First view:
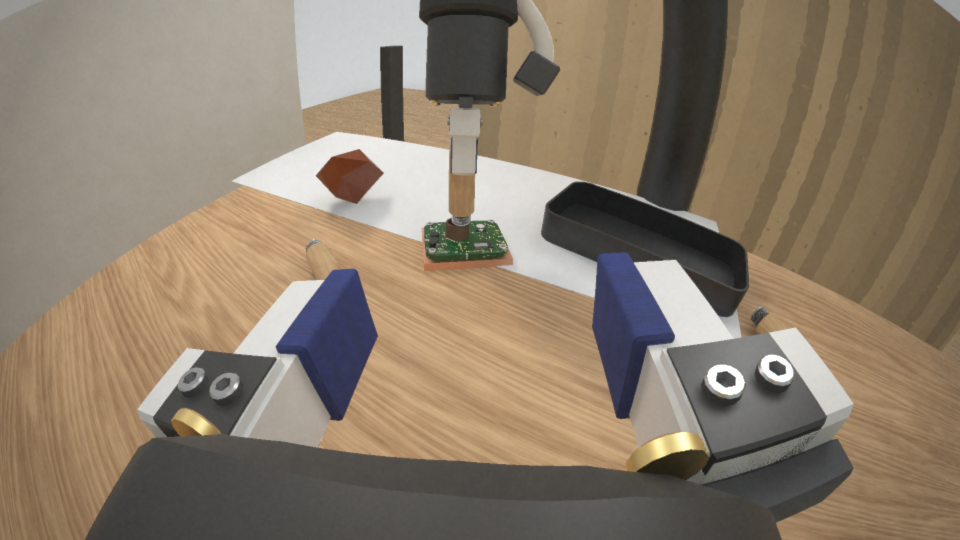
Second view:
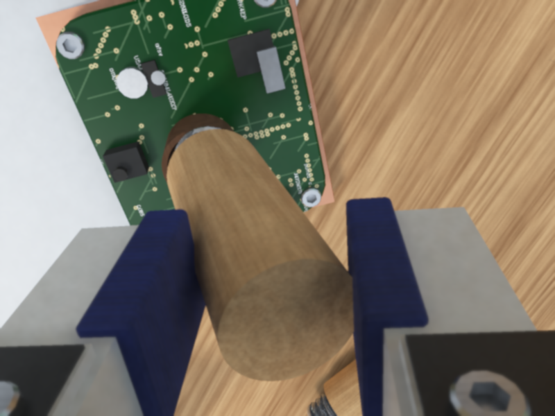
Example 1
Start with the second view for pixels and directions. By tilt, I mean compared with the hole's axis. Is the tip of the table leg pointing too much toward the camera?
No

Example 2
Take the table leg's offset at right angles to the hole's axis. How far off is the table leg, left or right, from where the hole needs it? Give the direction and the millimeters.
0.9 mm right

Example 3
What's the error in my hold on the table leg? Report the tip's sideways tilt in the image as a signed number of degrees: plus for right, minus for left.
-11°

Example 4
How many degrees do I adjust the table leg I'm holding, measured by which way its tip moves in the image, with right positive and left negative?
11°

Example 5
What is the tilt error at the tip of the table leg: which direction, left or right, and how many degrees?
Left, 11°

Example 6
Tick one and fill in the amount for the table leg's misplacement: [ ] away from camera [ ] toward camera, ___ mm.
Toward camera, 3.1 mm
